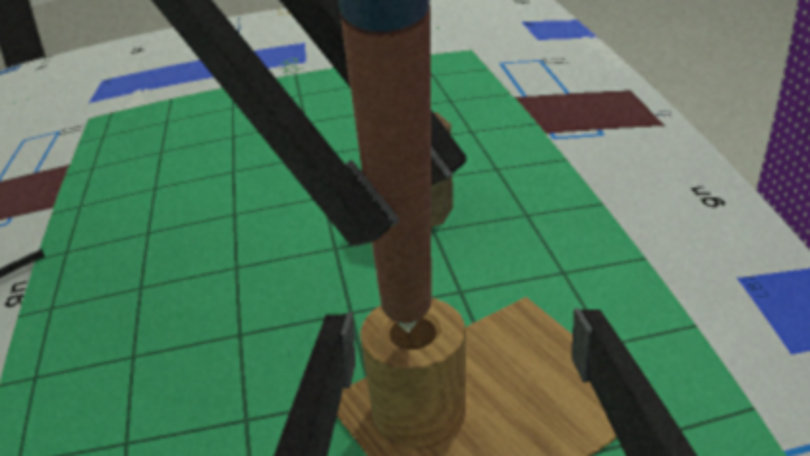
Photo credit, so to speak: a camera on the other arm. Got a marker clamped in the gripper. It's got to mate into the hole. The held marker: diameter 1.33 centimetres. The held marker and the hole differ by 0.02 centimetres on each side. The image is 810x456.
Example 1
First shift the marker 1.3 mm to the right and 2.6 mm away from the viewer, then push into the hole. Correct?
No. Tilt the marker's tail end 22° away from the viewer, pivoting on its bottom. Then make that move, and guide it straight in.
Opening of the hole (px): (412, 329)
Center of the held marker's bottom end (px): (408, 329)
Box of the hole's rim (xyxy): [389, 313, 436, 346]
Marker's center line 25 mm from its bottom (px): (405, 287)
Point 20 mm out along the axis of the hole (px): (408, 274)
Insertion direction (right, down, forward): [0.04, 0.72, 0.70]
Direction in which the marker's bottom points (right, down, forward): [0.01, 0.41, 0.91]
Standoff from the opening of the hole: 2.4 mm
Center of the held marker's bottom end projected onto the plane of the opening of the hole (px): (408, 336)
